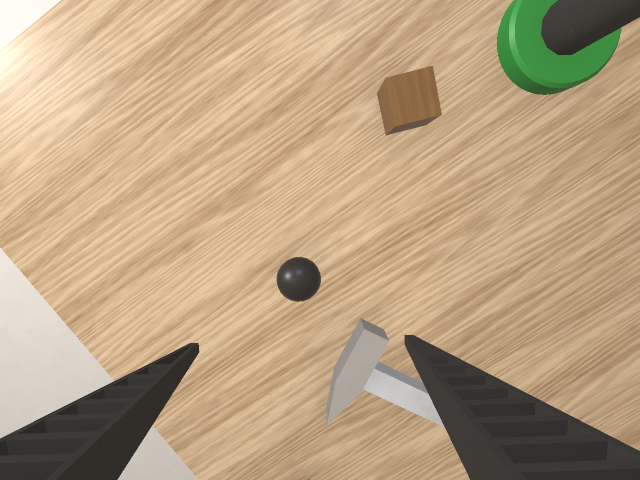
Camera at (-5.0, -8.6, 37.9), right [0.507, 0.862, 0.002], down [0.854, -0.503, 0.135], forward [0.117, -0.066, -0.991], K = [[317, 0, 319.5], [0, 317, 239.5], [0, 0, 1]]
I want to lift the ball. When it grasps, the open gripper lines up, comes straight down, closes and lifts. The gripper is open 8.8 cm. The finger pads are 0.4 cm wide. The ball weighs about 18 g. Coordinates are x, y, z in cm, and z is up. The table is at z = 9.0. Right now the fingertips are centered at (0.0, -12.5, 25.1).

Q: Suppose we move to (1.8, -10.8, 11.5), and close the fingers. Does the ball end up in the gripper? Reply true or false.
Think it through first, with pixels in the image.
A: Open fingertips: (286, 281) and (389, 277)
Their height above the table: 2.5 cm
Way in: a finger hits the ball at (284, 283).
Answer: false
